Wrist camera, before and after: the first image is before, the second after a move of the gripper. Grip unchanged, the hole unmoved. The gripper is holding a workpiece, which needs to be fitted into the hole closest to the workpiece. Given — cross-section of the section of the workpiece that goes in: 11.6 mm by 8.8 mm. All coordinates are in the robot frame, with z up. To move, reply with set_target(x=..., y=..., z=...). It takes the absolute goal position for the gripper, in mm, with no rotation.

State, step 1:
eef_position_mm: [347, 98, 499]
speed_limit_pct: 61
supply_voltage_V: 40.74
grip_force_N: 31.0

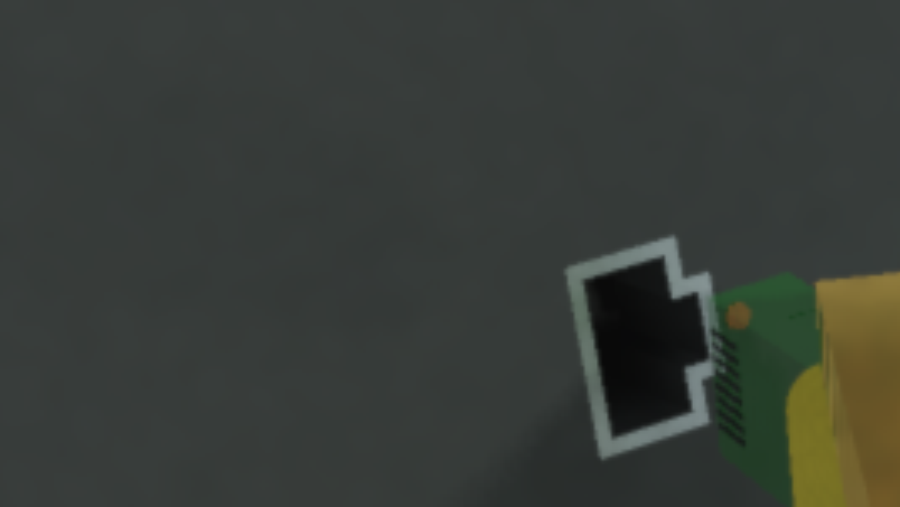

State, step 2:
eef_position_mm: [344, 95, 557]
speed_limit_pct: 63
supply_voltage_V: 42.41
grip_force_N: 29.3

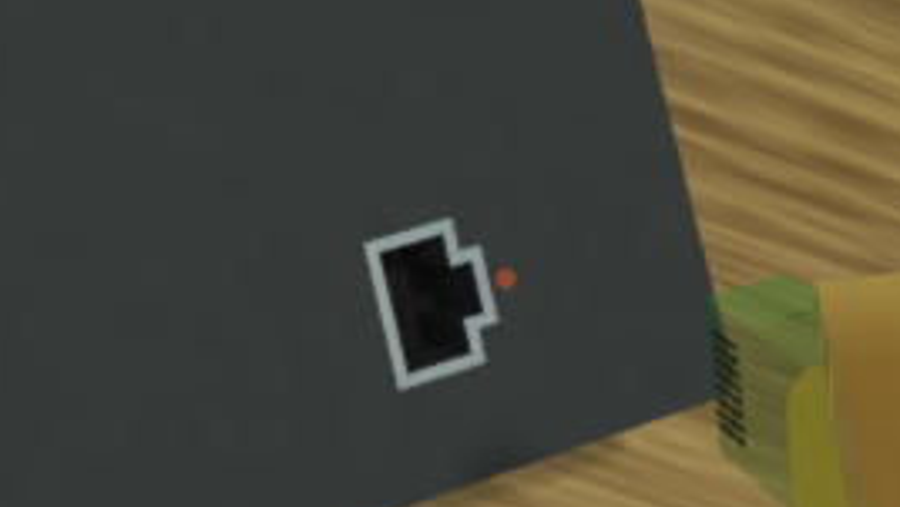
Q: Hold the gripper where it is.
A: set_target(x=344, y=95, z=557)
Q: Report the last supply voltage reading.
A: 42.41 V
